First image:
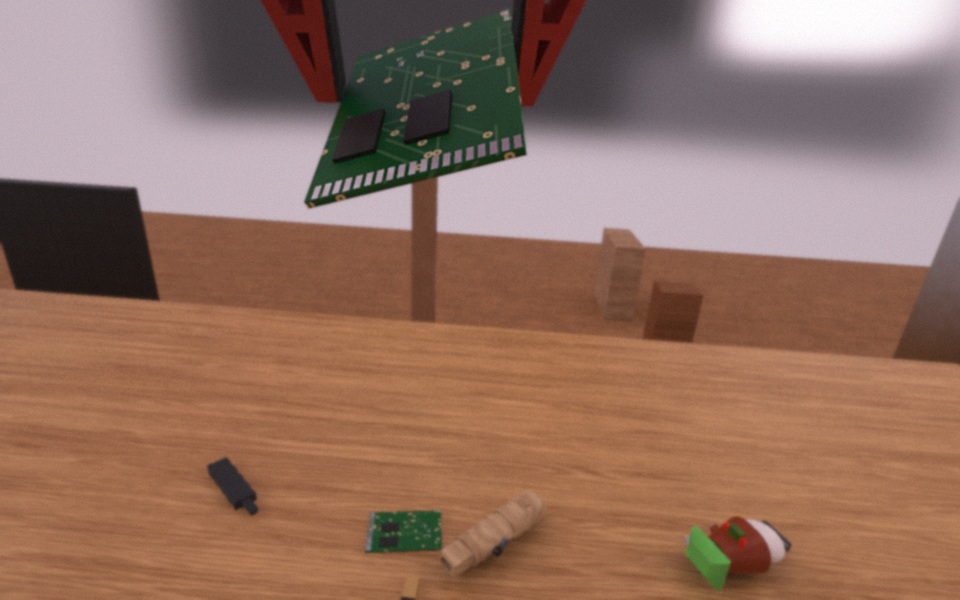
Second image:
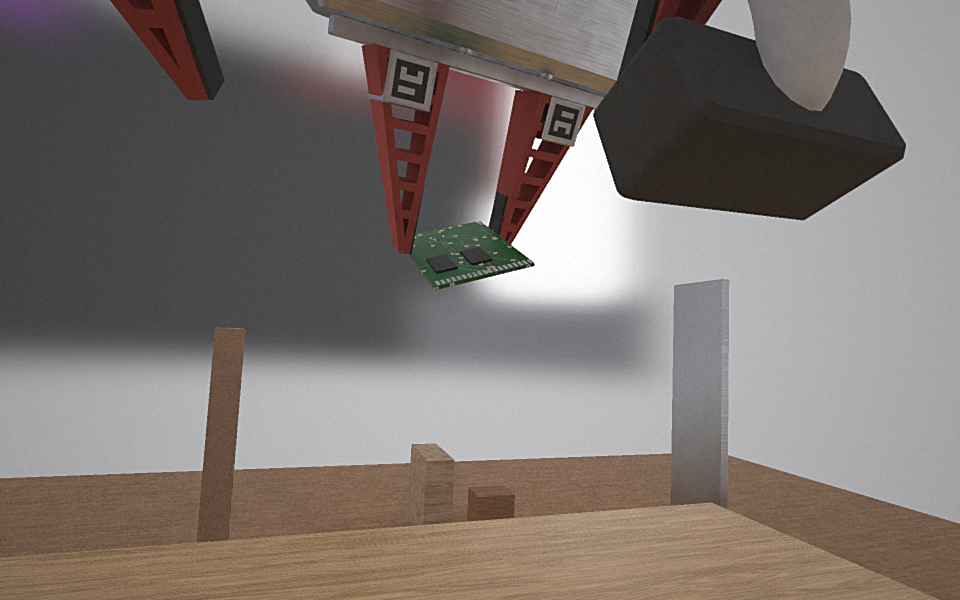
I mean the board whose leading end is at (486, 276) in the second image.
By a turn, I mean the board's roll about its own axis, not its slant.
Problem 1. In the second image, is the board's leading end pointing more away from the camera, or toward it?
toward

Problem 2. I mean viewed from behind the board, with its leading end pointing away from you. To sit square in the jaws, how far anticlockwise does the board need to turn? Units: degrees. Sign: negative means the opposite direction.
19.5
